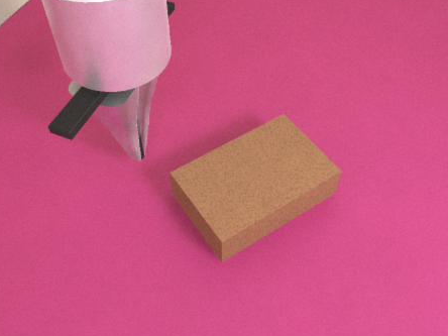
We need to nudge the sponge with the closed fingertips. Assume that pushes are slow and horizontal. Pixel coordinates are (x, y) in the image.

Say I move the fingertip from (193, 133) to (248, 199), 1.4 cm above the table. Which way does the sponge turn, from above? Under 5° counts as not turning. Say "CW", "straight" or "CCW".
CCW
